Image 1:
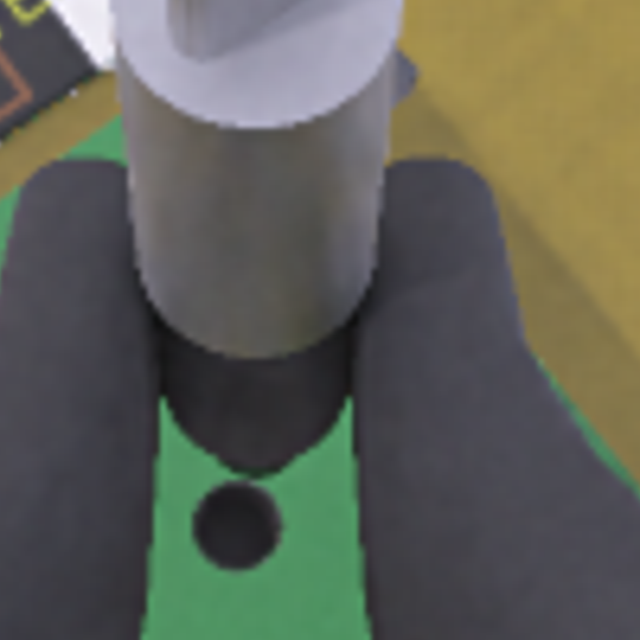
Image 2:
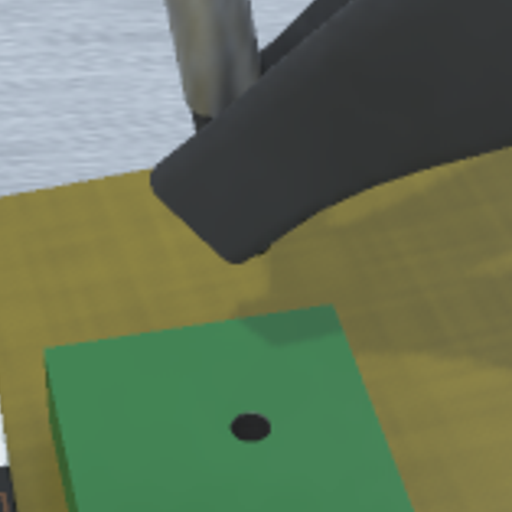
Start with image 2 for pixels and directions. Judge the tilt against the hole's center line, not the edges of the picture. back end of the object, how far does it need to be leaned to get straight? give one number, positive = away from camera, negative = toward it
-2°

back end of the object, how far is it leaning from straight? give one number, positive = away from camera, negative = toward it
+2°

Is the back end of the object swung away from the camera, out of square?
Yes

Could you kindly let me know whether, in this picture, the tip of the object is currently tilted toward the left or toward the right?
The tip is tilted toward the right.

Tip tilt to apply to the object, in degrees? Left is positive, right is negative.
+9°

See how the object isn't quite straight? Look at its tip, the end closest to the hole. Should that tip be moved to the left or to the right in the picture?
Left
